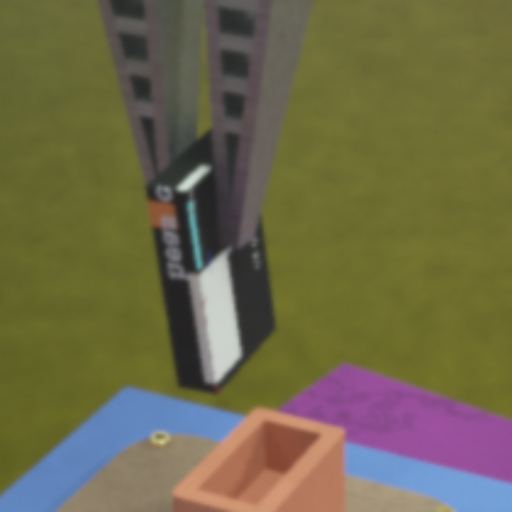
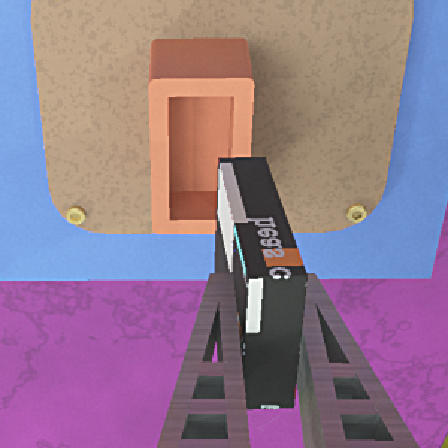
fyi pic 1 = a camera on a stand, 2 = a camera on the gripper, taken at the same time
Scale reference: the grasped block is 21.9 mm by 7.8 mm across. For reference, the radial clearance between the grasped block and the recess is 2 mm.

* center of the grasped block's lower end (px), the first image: (228, 358)
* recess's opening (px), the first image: (261, 461)
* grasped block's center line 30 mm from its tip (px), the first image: (206, 208)
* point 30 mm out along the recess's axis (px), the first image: (258, 311)
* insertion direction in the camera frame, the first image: [0.00, 0.91, 0.41]
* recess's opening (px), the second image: (200, 161)
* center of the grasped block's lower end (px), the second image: (238, 216)
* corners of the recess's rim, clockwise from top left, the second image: (167, 96), (234, 96), (229, 219), (169, 219)
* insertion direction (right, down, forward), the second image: [0.01, -0.65, 0.76]
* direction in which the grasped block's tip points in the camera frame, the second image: [-0.04, -0.56, 0.83]
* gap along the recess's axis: 20 mm
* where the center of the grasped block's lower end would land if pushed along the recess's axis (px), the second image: (232, 160)
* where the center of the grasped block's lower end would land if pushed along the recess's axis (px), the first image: (230, 453)
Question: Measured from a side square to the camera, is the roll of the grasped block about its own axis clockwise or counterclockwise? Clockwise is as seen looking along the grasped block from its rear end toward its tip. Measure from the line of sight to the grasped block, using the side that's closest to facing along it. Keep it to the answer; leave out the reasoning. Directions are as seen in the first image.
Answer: clockwise
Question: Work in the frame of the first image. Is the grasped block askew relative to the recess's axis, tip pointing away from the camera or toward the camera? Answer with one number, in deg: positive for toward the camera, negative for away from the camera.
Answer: -4
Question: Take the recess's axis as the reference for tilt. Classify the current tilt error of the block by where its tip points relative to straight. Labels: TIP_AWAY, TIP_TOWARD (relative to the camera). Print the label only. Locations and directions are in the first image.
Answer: TIP_AWAY
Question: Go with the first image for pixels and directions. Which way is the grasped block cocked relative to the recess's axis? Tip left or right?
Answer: right
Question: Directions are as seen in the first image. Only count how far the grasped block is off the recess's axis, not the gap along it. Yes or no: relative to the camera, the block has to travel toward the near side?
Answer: Yes
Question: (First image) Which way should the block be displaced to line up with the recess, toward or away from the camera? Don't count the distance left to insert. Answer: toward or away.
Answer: toward
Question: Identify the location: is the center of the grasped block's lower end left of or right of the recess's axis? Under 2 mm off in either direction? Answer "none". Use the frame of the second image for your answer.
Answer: right
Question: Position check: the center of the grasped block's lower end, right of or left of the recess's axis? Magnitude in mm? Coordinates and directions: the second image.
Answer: right, 6 mm
